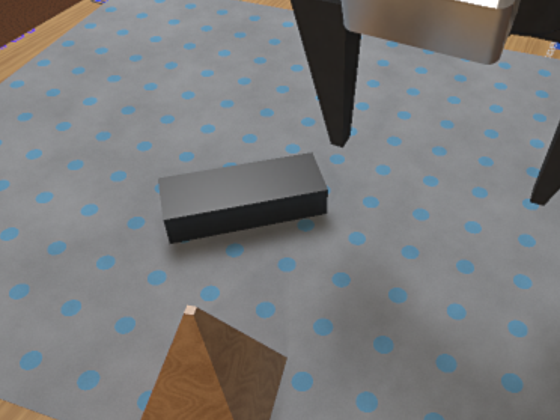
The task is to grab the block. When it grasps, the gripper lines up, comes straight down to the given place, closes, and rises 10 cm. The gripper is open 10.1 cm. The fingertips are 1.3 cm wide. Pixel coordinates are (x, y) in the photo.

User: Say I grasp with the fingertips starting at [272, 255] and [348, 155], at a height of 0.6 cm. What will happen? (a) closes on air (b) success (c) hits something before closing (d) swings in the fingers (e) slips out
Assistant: e
